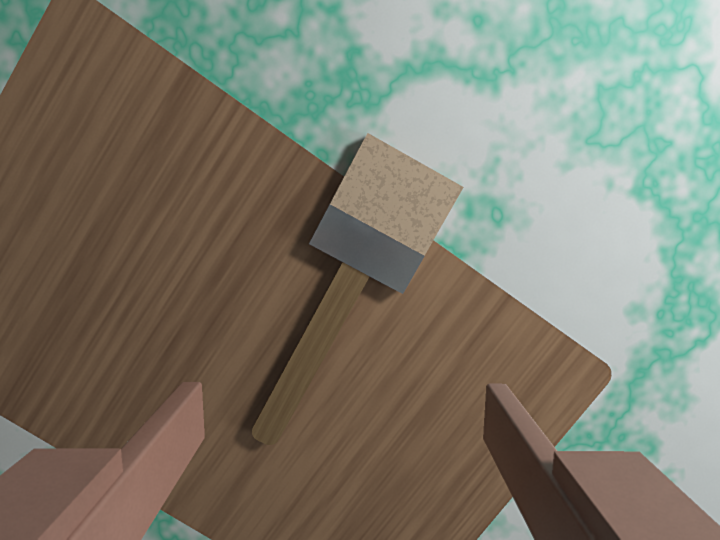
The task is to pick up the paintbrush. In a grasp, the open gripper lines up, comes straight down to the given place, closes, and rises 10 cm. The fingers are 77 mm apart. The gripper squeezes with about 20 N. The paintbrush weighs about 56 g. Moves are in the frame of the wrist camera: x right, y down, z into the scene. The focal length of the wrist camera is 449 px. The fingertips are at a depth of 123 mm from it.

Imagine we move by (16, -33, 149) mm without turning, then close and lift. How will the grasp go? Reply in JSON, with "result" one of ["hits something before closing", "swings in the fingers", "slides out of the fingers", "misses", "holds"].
{"result": "holds"}

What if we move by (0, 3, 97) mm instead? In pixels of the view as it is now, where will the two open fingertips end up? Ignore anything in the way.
(272, 355) and (429, 356)

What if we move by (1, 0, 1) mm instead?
(208, 409) and (486, 411)

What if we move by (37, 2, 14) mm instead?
(341, 403) and (593, 404)

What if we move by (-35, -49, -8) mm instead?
(55, 230) and (357, 232)
